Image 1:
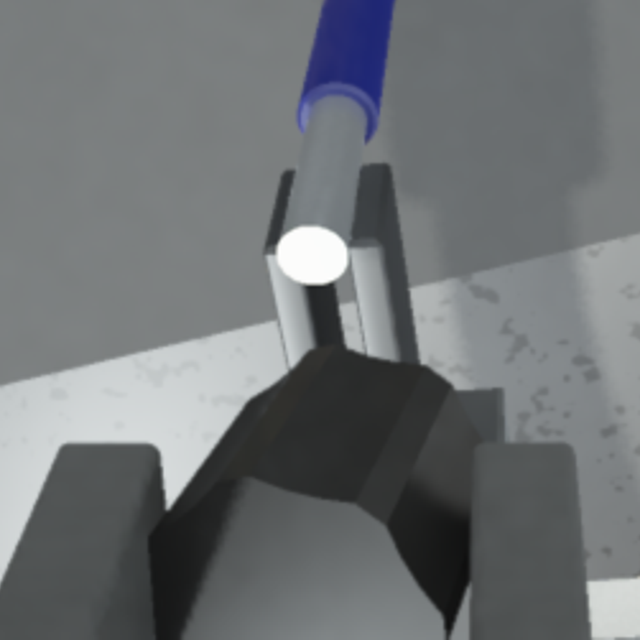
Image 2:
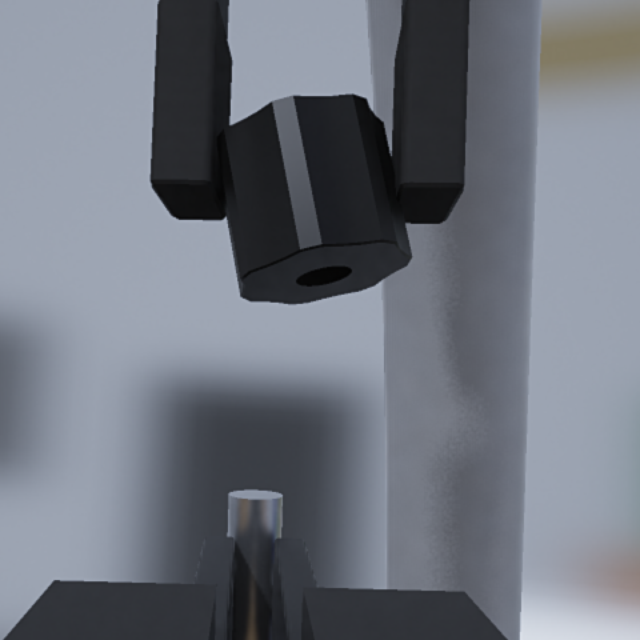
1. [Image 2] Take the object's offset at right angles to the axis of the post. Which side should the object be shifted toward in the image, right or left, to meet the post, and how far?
Left, 9.0 mm
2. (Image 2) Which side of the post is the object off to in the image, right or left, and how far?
Right, 9.0 mm
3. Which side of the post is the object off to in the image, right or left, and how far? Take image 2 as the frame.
Right, 9.0 mm
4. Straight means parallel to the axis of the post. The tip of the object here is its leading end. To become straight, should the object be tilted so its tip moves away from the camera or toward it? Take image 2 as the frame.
It should be tilted so its tip moves away from the camera.
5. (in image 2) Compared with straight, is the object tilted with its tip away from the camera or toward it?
It's tilted with its tip toward the camera.
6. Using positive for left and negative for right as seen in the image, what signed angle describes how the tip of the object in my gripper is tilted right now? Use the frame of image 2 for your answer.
-12°
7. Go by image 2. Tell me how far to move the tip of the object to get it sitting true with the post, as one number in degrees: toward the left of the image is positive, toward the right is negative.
12°
